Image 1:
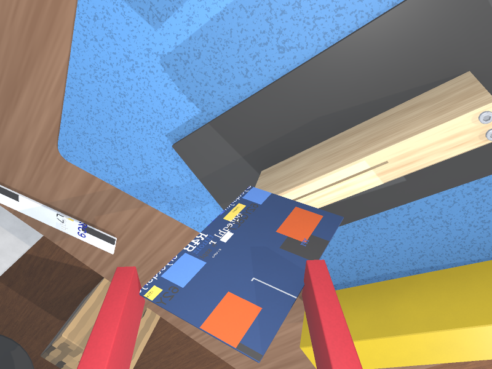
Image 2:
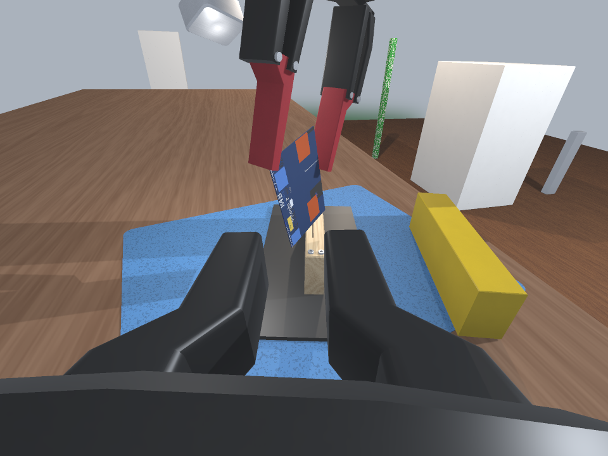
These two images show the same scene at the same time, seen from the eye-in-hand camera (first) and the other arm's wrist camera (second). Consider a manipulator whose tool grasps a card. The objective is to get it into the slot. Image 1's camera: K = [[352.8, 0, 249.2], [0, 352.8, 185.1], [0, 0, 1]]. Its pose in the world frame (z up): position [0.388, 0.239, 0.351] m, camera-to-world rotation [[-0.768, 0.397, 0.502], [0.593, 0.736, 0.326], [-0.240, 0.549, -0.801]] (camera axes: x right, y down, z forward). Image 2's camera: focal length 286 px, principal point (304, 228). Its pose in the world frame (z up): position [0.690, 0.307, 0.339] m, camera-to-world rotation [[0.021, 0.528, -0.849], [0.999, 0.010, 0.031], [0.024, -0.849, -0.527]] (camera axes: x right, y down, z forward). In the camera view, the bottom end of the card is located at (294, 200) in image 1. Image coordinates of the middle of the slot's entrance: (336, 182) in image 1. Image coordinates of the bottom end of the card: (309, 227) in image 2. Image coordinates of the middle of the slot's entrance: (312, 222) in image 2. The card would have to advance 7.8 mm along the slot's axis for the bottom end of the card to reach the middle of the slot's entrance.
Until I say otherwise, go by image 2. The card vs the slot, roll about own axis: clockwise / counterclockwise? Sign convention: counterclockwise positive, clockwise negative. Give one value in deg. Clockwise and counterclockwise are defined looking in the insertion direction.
-36

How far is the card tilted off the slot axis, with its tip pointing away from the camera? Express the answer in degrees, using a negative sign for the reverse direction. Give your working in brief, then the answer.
If it were straight, the card would be seen about 58° from end-on
It's seen about 45° from end-on
Its tail end leans 58 - 45 = 13° toward the camera, so its tip points away from the camera
Answer: 13

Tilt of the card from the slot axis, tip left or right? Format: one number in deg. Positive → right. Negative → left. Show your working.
Tip at (309, 227)
50 mm back along its center line: (300, 183)
If it were straight, that would be at (311, 176)
The difference has a component of 10.2 px left
At about 1.23 px/mm, that's 10.2 / 1.23 = 8.3 mm
Its tail end leans asin(8.3 / 50) = 10° that way, so its tip points right
Answer: 10

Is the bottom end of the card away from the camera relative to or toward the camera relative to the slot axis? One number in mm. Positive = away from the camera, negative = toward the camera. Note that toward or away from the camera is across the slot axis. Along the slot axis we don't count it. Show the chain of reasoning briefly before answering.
Image 2: tip at (309, 227), slot at (312, 222)
Image 1: tip at (294, 200), slot at (336, 182)
Let g be the gap along the axis, d the offset away from image 2's camera, and s the offset to the right in image 2
s ≈ -3.3 mm
In image 2 it looks -4.7 mm out along the axis: 0.86 g + 0.51 d = -4.7
In image 1 it looks -21.0 mm across the axis (right is positive): 0.87 d + 0.5 s = -21.0
Solving: g = 7.7 mm, d = -22.2 mm
Answer: -22.2

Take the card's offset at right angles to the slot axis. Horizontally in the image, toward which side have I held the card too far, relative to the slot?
The left.

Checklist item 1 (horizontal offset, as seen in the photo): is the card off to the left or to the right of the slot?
Left
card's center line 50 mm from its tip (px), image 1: (245, 260)
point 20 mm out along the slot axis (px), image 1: (334, 205)
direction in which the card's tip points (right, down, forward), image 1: [0.51, -0.48, 0.71]
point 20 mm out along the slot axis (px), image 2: (313, 204)
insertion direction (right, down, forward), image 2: [-0.02, 0.85, 0.53]
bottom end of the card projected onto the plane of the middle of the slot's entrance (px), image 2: (308, 234)
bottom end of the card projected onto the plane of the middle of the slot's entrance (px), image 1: (296, 192)
